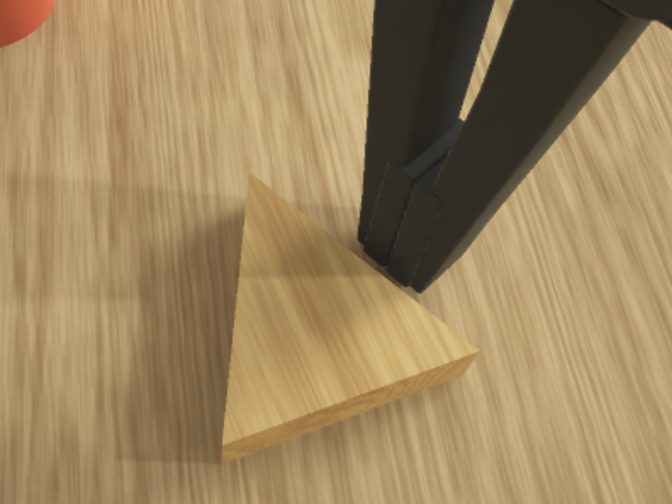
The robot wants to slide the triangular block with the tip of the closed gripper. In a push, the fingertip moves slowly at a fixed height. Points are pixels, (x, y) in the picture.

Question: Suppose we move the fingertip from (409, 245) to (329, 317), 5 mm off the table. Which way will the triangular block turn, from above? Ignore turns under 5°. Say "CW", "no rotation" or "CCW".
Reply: no rotation
